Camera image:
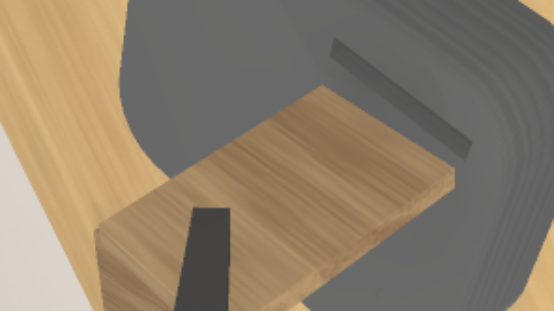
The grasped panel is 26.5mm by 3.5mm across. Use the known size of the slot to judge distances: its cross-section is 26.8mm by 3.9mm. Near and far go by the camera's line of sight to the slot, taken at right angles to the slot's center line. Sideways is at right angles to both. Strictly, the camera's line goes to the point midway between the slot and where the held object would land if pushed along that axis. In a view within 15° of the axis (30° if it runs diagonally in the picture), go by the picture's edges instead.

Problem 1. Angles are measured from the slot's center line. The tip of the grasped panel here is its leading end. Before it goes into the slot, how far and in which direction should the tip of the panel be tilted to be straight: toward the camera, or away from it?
9° away from the camera

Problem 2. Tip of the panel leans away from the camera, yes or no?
No

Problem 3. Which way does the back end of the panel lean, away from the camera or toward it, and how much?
Away from the camera, 9 degrees.

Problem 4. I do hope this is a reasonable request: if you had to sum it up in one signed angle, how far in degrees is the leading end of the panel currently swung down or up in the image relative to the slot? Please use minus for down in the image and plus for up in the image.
+3°

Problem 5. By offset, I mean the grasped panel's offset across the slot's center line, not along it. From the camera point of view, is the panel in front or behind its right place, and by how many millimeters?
Behind, 3 mm

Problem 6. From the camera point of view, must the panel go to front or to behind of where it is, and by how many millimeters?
To front, 3 mm

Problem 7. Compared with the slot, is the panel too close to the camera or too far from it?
Too far

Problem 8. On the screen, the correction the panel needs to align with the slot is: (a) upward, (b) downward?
(a) upward

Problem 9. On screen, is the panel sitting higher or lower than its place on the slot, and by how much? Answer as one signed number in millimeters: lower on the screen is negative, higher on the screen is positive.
-4 mm

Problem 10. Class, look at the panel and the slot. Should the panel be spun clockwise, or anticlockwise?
clockwise

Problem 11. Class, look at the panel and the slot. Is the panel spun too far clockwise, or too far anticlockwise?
anticlockwise
